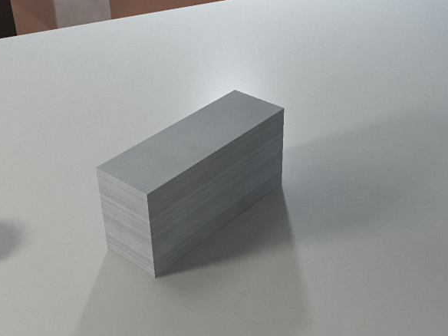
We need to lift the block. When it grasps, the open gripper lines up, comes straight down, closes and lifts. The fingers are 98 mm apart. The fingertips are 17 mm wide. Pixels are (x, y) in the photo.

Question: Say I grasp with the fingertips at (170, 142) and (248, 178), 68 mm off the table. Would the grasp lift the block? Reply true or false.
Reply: true
